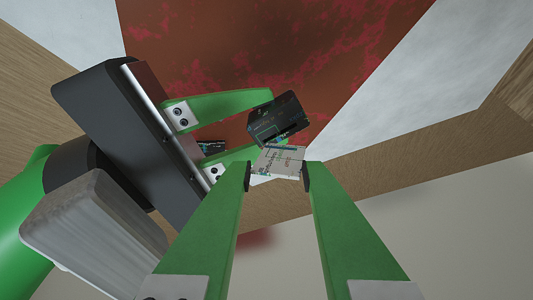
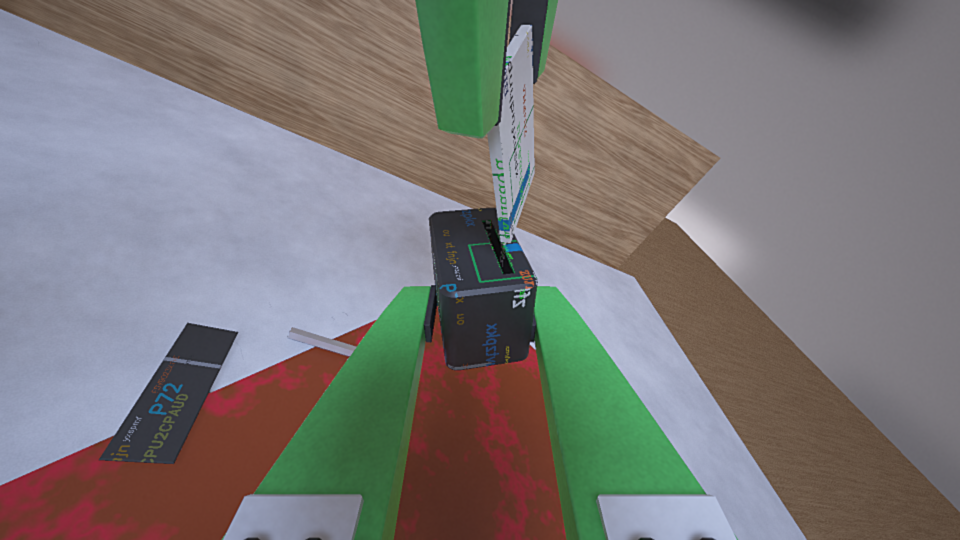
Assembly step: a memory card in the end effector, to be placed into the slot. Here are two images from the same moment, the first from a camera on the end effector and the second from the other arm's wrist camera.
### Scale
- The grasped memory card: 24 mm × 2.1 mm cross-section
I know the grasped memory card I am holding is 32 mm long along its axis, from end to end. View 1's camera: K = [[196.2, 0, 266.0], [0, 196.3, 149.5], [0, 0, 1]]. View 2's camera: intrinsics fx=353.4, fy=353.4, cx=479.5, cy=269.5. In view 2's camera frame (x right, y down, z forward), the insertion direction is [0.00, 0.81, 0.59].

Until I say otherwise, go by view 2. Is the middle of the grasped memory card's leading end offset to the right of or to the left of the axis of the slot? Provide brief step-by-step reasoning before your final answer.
Leading end at x=519, y=205, slot at x=496, y=243
Gap along the axis ≈ 9.2 mm
Pushed straight in, it lands at x=516, y=239
Its miss has a component of 19.8 px to the right
Scale that way ≈ 4.12 px/mm
Offset = 19.8 / 4.12 = 4.8 mm
Answer: right

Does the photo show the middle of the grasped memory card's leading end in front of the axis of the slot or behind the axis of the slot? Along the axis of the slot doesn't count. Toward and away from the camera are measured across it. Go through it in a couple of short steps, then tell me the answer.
View 2: leading end at x=519, y=205, slot at x=496, y=243
View 1: leading end at x=285, y=145, slot at x=279, y=133
Let g be the gap along the axis, d the offset away from view 2's camera, and s the offset to the right in view 2
s ≈ 4.8 mm
In view 2 it looks 8.9 mm out along the axis: 0.85 g + 0.53 d - 0.02 s = 8.9
In view 1 it looks 2.4 mm across the axis (right is positive): 1.0 d + 0.07 s = 2.4
Solving: g = 9.3 mm, d = 2.1 mm
Answer: behind

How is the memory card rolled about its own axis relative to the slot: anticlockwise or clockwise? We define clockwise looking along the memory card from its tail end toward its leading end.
clockwise

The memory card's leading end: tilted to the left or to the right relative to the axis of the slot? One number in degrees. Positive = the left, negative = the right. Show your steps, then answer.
Leading end at x=519, y=205
30 mm back along its center line: x=510, y=65
If it were straight, that would be at x=530, y=52
The difference has a component of 19.9 px to the left
At about 5.84 px/mm, that's 19.9 / 5.84 = 3.4 mm
Its tail end leans asin(3.4 / 30) = 7° that way, so its leading end points to the right
Answer: -7

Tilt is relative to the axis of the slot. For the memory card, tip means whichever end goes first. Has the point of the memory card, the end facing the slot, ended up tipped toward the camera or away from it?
Away from it
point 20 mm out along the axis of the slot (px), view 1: x=282, y=149
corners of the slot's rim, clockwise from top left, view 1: x=262, y=140, x=295, y=122, x=297, y=125, x=264, y=143
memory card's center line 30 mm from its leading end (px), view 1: x=275, y=173
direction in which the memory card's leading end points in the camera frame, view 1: [0.26, -0.45, 0.85]
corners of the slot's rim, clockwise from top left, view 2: x=481, y=220, x=491, y=219, x=514, y=272, x=503, y=273
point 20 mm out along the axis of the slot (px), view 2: x=499, y=161
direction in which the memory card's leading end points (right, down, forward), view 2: [0.13, 0.63, 0.77]
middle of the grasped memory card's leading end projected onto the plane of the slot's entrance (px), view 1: x=284, y=139

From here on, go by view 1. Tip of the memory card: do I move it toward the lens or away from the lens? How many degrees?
Toward the lens, 6°

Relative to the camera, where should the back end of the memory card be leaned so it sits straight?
Away from the camera
